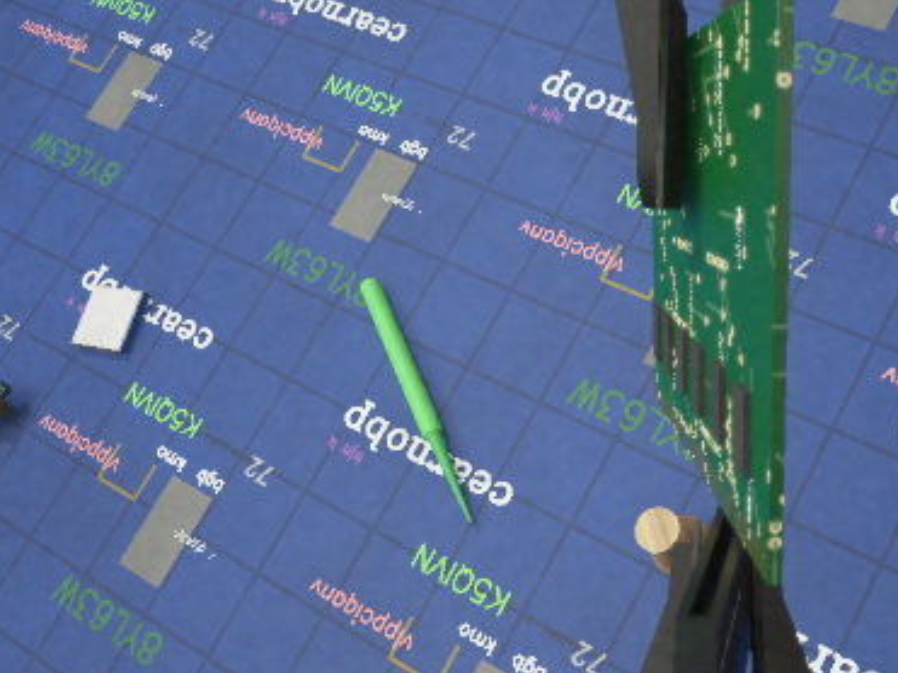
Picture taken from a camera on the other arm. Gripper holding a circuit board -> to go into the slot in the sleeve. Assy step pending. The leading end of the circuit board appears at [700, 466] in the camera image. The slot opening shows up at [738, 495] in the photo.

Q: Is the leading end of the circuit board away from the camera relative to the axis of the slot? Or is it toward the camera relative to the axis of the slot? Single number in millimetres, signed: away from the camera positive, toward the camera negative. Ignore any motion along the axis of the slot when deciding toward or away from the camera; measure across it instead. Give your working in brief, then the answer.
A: Leading end at [700, 466], slot at [738, 495]
Gap along the axis ≈ 2.3 mm
Pushed straight in, it lands at [700, 480]
Its miss has a component of 12.8 px away from the camera
Scale that way ≈ 1.81 px/mm
Offset = 12.8 / 1.81 = 7.1 mm
Final answer: +7.1
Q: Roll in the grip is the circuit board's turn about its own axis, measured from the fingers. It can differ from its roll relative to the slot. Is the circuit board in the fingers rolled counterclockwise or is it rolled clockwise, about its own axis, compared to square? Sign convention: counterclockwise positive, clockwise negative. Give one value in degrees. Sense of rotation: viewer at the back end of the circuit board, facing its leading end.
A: +18
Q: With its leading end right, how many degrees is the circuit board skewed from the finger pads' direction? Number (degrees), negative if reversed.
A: +2
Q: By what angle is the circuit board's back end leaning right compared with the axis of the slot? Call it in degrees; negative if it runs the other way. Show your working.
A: Leading end at [700, 466]
50 mm back along its center line: [700, 130]
If it were straight, that would be at [713, 132]
The difference has a component of 13.0 px left
At about 6.98 px/mm, that's 13.0 / 6.98 = 1.9 mm
Its back end leans asin(1.9 / 50) = 2° that way, so its leading end points right
Final answer: -2
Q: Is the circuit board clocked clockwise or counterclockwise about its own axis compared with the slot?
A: counterclockwise
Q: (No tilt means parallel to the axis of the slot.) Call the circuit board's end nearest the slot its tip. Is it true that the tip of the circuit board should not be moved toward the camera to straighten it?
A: No
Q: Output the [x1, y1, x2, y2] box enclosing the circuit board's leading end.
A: [656, 401, 776, 578]
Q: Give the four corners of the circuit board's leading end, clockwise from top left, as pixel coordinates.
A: [656, 401], [664, 401], [776, 577], [763, 578]
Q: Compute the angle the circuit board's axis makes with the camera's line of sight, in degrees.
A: 72°
